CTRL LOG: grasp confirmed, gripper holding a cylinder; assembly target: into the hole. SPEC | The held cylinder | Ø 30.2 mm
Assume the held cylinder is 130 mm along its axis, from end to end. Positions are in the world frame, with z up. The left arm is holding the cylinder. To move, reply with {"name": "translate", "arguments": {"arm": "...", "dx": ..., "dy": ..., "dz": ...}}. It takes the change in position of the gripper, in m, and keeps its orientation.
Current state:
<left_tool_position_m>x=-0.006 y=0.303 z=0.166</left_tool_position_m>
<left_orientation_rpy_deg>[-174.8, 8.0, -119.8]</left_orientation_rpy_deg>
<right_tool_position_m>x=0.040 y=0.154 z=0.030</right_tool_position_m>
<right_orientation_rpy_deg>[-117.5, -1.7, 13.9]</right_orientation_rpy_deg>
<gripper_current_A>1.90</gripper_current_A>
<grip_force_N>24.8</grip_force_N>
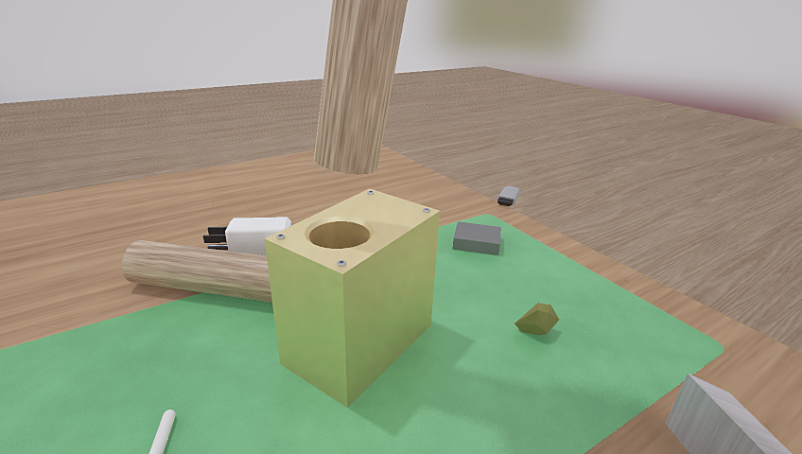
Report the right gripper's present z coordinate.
0.030

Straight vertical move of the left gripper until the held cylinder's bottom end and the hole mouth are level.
{"name": "translate", "arguments": {"arm": "left", "dx": 0.000, "dy": 0.000, "dz": -0.035}}

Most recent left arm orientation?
[-174.8, 8.0, -119.8]
